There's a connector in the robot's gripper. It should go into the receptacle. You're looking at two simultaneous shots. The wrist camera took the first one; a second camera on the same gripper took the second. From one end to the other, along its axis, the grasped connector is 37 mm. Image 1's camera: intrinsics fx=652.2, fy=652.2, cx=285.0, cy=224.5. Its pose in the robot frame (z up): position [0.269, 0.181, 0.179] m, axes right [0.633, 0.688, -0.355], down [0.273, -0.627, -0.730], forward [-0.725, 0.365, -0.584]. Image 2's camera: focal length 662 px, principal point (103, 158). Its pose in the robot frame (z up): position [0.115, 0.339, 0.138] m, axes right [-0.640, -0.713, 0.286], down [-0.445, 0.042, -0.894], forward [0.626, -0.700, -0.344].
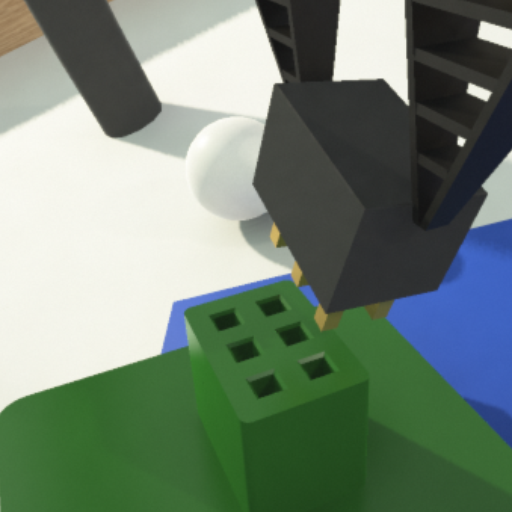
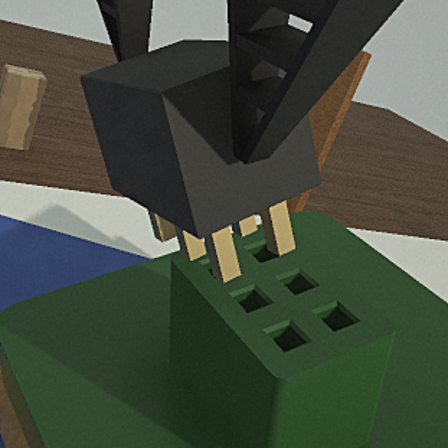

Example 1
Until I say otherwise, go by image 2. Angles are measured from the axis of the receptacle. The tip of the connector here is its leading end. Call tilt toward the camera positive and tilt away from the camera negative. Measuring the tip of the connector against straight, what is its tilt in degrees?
+9°
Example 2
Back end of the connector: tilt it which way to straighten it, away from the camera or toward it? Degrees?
Toward the camera, 9°
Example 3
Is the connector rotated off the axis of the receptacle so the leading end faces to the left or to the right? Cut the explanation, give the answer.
Right
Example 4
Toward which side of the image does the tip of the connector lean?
Right
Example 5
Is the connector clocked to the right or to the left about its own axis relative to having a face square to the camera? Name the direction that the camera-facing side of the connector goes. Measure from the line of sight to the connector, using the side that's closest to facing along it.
Right
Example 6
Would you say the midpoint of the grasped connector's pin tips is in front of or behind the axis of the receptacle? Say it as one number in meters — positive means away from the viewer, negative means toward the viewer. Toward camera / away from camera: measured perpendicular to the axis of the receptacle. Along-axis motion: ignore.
-0.006
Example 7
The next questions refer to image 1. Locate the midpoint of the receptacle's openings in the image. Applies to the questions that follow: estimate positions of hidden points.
(270, 341)
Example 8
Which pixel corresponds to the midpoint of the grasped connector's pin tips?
(326, 275)
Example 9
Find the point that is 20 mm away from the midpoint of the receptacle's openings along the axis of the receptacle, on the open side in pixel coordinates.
(265, 267)
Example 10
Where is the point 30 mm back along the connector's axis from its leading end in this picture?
(364, 167)
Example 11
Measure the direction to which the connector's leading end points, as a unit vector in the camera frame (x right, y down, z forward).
[-0.20, 0.73, 0.65]
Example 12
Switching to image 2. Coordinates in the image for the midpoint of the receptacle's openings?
(274, 289)
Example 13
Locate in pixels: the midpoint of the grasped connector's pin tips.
(219, 242)
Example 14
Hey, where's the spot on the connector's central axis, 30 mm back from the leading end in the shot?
(184, 99)
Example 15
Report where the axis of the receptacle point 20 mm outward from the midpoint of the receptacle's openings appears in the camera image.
(283, 211)
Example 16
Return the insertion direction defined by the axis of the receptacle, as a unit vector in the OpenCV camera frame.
[0.04, 0.87, 0.50]
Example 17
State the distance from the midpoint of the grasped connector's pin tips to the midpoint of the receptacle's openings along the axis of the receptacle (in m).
0.015 m
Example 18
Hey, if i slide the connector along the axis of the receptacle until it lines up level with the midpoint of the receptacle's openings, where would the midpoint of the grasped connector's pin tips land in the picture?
(216, 301)
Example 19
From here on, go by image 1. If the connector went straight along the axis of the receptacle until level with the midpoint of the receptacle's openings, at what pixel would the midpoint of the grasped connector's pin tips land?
(326, 330)
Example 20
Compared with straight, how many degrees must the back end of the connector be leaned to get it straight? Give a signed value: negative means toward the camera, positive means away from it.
+12°
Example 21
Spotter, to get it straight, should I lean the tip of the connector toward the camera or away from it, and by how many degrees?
Toward the camera, 12°
